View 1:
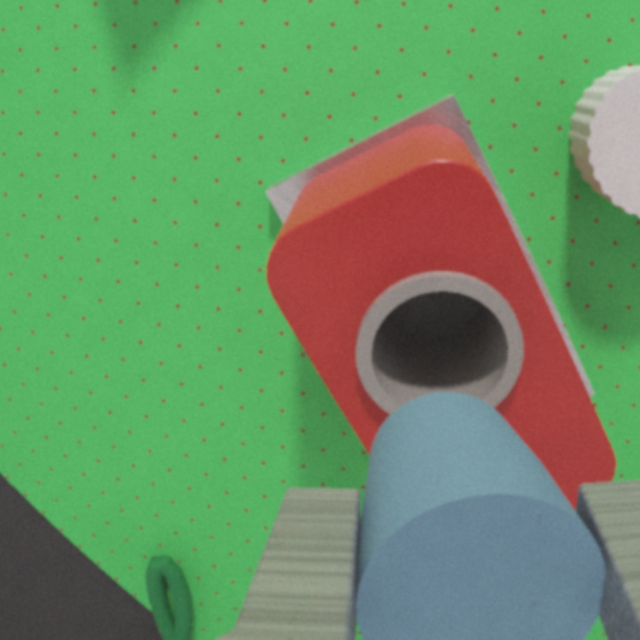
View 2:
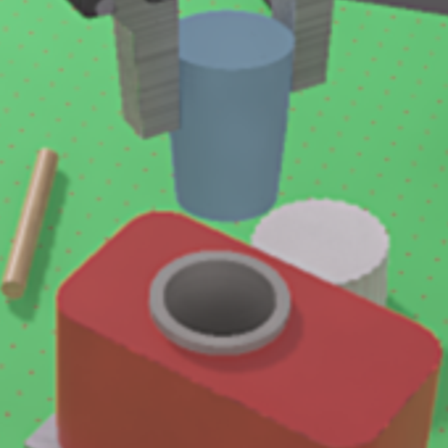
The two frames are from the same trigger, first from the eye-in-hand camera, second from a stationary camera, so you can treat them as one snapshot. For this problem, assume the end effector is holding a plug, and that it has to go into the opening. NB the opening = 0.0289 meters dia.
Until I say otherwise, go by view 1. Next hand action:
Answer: Swing the plug's back end 4 deg left and 8 deg to the far side, pivoting on its leading end. Shift the plug 1.9 mm right and 2.2 mm to the near side. Then guide it straight in.
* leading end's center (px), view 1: (443, 460)
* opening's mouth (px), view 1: (440, 355)
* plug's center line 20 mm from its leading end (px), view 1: (459, 517)
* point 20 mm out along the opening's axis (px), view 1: (446, 401)
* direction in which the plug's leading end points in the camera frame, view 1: [-0.05, -0.13, 0.99]
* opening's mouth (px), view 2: (220, 297)
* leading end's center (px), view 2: (226, 195)
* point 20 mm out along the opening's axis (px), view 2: (223, 237)
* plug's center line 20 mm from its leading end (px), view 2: (227, 122)
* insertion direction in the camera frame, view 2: [-0.08, 0.74, 0.67]
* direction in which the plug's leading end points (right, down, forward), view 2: [-0.04, 0.84, 0.55]
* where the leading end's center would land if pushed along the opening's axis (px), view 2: (219, 305)
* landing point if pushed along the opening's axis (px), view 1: (432, 366)
